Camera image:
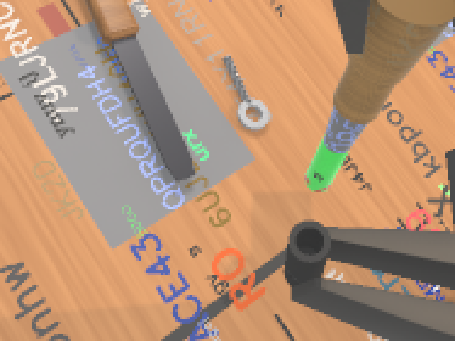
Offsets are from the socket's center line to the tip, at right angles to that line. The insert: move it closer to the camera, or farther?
Closer

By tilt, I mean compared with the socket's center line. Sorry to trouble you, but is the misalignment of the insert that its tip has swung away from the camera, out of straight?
No

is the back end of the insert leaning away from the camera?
yes

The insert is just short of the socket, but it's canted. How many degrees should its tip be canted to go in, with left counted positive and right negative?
-8°

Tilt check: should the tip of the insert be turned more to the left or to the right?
right
